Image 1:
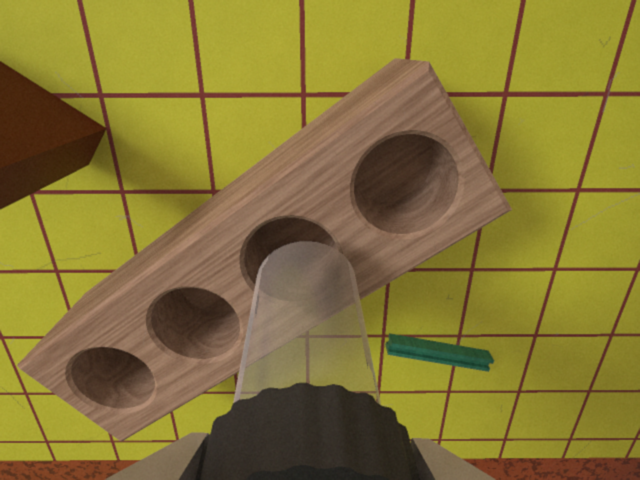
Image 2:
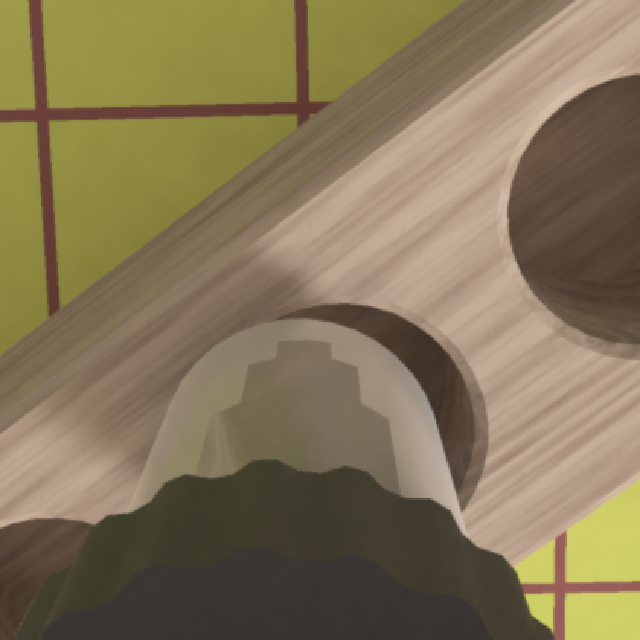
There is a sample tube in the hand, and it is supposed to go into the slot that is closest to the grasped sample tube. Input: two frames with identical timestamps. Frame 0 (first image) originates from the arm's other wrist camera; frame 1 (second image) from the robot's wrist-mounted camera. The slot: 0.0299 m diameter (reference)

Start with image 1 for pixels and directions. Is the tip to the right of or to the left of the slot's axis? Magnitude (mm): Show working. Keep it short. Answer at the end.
Tip at (306,282), slot at (291,263)
Gap along the axis ≈ 8.2 mm
Pushed straight in, it lands at (306,268)
Its miss has a component of 15.2 px right
Scale that way ≈ 3.22 px/mm
Offset = 15.2 / 3.22 = 4.7 mm
Answer: Right, 4.7 mm

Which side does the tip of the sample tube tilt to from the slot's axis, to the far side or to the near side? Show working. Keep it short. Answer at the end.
Tip at (306,282)
50 mm back along its center line: (307,442)
If it were straight, that would be at (300,433)
The difference has a component of 9.7 px to the far side
At about 3.84 px/mm, that's 9.7 / 3.84 = 2.5 mm
Its back end leans asin(2.5 / 50) = 3° that way, so its tip points to the near side
Answer: Near side

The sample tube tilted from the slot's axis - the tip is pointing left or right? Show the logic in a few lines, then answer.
Tip at (306,282)
50 mm back along its center line: (307,442)
If it were straight, that would be at (300,433)
The difference has a component of 8.2 px right
At about 5.59 px/mm, that's 8.2 / 5.59 = 1.5 mm
Its back end leans asin(1.5 / 50) = 2° that way, so its tip points left
Answer: Left

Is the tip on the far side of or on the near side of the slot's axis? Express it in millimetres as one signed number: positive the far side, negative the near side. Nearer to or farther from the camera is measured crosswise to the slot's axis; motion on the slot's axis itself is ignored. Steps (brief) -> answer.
Image 1: tip at (306,282), slot at (291,263)
Image 2: tip at (299,451), slot at (341,437)
Let g be the gap along the axis, d the offset away from image 1's camera, and s the offset to the right in image 1
s ≈ 4.7 mm
In image 1 it looks 5.1 mm out along the axis: 0.49 g + 0.87 d - 0.03 s = 5.1
In image 2 it looks 1.1 mm out along the axis: 0.37 g - 0.92 d - 0.15 s = 1.1
Solving: g = 8.3 mm, d = 1.4 mm
Answer: 1.4
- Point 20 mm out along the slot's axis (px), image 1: (287,300)
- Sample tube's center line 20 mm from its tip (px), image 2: (295,529)
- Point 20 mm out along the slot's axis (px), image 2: (349,516)
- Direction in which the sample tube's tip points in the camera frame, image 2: [0.04, -0.13, 0.99]
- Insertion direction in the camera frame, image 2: [0.01, -0.18, 0.98]
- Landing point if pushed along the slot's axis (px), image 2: (299,422)
